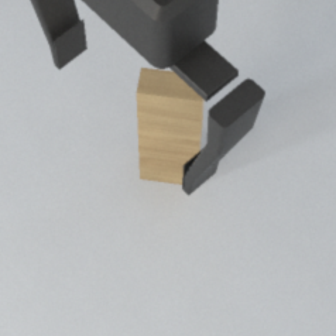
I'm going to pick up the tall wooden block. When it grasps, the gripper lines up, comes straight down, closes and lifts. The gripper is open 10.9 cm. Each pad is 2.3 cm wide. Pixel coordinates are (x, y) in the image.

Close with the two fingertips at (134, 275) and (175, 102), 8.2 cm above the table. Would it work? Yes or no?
No
